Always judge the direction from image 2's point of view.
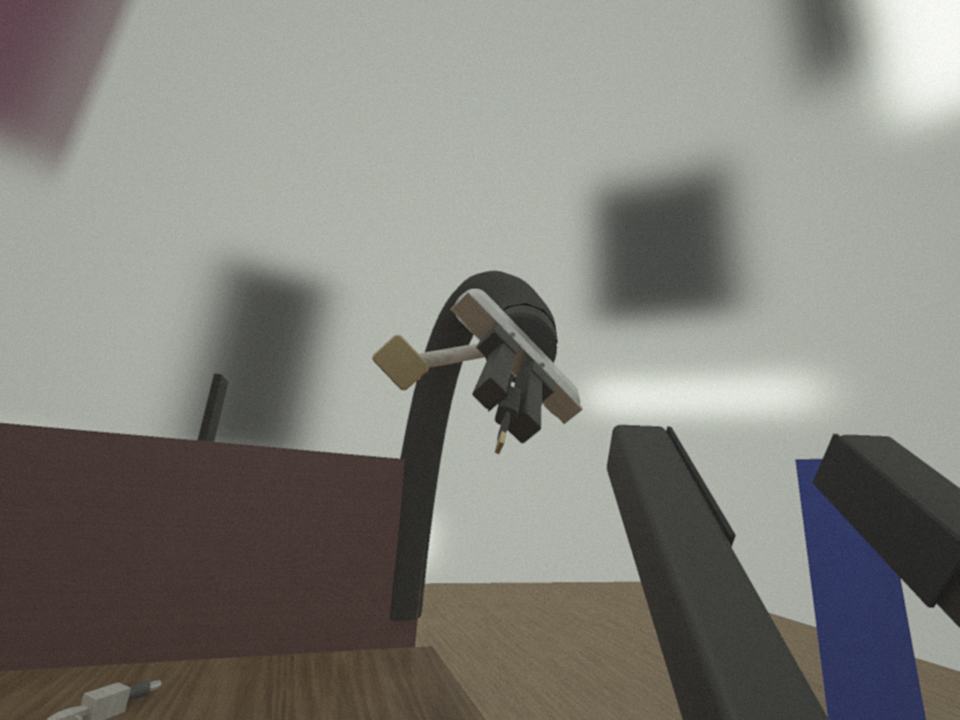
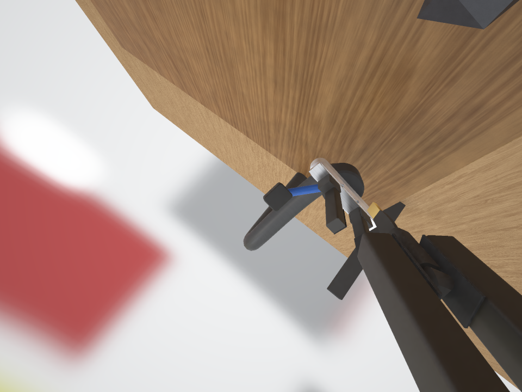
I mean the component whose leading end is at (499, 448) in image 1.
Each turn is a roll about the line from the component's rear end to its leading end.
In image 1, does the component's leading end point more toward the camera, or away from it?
Toward

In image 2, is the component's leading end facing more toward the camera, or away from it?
Away

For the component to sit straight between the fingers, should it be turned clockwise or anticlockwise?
Anticlockwise
